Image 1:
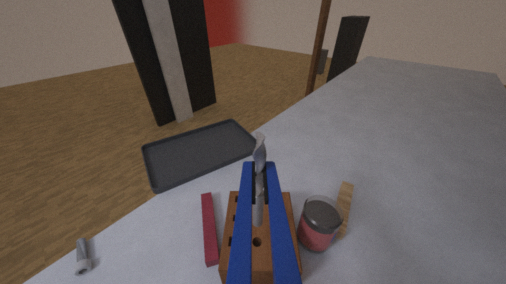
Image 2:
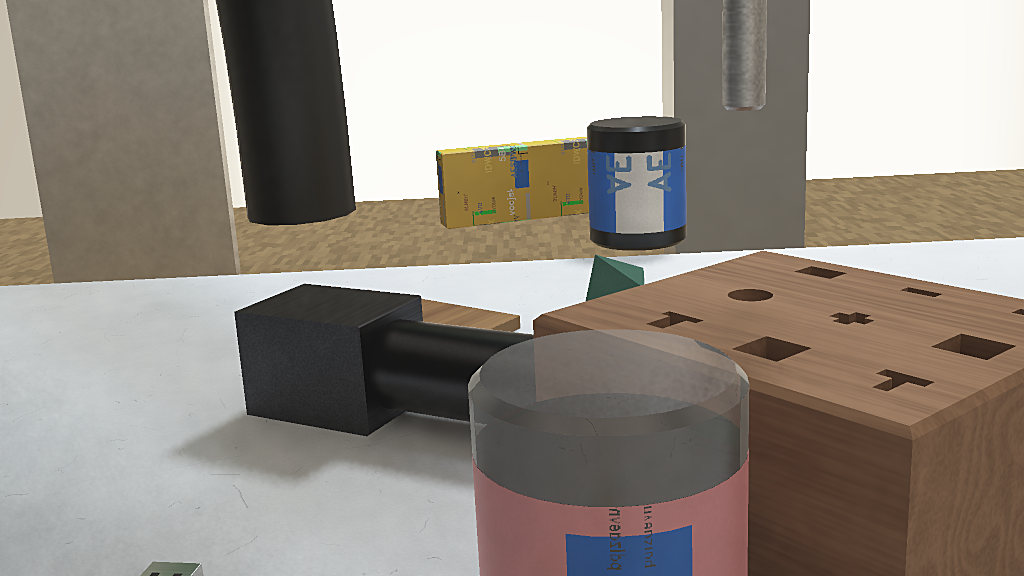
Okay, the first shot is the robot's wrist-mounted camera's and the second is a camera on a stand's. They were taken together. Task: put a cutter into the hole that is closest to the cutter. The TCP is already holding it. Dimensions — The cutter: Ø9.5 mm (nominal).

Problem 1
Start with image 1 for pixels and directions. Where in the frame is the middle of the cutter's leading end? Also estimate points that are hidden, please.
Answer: (257, 222)
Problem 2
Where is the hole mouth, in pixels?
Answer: (257, 241)
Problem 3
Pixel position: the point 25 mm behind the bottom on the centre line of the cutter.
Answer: (258, 207)
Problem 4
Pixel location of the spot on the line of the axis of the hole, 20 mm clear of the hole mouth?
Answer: (257, 232)
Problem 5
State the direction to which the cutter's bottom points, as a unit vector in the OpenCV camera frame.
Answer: [0.00, 0.80, 0.60]
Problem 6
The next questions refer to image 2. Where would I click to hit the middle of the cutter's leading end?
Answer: (743, 108)
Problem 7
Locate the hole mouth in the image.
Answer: (750, 295)
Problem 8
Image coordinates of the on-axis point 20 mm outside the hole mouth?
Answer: (751, 211)
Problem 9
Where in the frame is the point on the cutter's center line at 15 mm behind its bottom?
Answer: (744, 40)
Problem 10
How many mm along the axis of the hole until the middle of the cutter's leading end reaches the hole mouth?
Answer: 43 mm
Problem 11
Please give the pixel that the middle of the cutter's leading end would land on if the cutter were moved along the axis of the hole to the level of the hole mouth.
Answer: (742, 293)
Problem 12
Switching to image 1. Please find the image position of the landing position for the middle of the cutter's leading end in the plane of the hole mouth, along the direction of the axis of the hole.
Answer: (256, 244)
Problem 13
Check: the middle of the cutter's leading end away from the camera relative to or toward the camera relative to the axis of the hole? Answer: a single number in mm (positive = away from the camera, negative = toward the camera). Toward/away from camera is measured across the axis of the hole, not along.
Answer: -2
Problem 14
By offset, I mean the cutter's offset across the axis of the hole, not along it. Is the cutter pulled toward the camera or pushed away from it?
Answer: pulled
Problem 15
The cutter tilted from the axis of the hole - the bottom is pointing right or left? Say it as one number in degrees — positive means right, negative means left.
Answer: 0
